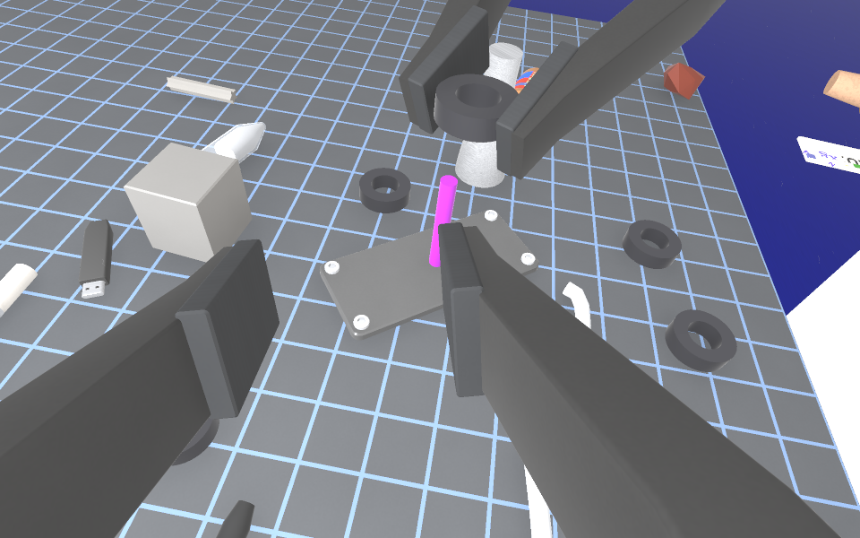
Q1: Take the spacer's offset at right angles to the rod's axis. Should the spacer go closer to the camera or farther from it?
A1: Farther
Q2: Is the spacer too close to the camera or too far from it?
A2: Too close
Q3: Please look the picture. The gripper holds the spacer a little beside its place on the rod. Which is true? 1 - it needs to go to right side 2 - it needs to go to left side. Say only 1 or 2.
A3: 2
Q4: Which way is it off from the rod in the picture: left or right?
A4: Right
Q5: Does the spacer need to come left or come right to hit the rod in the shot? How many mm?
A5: Left, 5.4 mm
